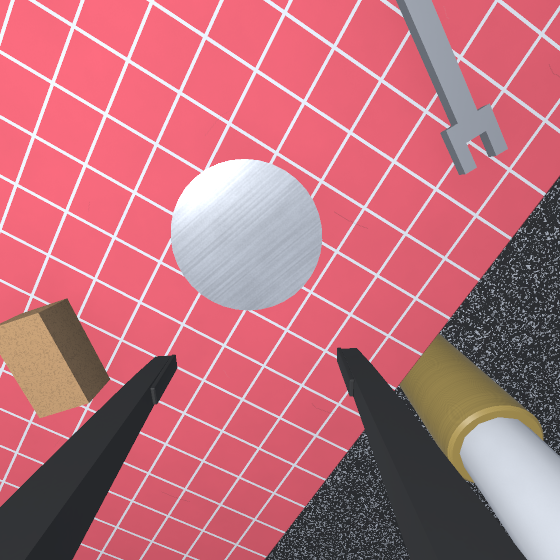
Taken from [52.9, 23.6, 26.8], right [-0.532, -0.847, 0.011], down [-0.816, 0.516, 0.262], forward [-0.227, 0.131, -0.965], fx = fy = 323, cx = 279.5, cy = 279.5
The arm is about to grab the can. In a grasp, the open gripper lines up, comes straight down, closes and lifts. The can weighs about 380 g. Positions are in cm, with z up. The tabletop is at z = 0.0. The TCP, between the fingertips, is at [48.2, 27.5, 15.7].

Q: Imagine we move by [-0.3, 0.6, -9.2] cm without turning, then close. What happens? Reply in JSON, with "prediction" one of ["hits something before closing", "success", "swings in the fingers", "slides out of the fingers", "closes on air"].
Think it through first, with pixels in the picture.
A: Open fingertips: [212, 298] and [305, 294]
Their height above the table: 6.5 cm
Way in: clear.
Between the pads: nothing. They close 0.4 cm to the side of it.
Answer: {"prediction": "closes on air"}
